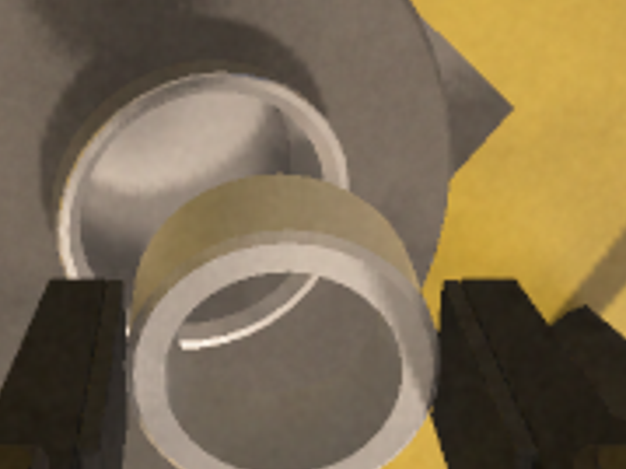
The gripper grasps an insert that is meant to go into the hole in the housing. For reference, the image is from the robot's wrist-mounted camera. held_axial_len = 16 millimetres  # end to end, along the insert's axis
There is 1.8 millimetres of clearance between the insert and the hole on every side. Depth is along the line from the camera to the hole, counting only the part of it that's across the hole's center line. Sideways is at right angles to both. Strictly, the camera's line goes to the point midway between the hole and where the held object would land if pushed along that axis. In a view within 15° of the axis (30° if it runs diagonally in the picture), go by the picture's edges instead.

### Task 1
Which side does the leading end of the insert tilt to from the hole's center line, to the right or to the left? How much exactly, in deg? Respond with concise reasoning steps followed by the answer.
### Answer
Leading end at (274, 303)
10 mm back along its center line: (279, 347)
If it were straight, that would be at (302, 346)
The difference has a component of 19.8 px to the left
At about 8.23 px/mm, that's 19.8 / 8.23 = 2.4 mm
Its tail end leans asin(2.4 / 10) = 14° that way, so its leading end points to the right
So: 14° right
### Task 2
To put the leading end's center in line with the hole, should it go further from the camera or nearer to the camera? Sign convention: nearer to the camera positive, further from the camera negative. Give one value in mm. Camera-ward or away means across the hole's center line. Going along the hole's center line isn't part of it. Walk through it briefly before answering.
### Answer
Leading end at (274, 303), hole at (209, 217)
Gap along the axis ≈ 28.9 mm
Pushed straight in, it lands at (210, 207)
Its miss has a component of 8.7 px nearer to the camera
Scale that way ≈ 5.47 px/mm
Offset = 8.7 / 5.47 = 1.6 mm
So: -1.6
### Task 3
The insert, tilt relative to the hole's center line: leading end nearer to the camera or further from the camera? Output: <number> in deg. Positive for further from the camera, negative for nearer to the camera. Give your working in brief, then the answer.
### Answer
Leading end at (274, 303)
10 mm back along its center line: (279, 347)
If it were straight, that would be at (302, 346)
The difference has a component of 9.9 px nearer to the camera
At about 6.5 px/mm, that's 9.9 / 6.5 = 1.5 mm
Its tail end leans asin(1.5 / 10) = 9° that way, so its leading end points further from the camera
So: 9
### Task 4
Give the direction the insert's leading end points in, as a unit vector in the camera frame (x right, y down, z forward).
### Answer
[0.00, -0.33, 0.95]
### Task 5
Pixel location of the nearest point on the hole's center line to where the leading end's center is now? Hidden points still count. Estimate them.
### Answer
(273, 315)
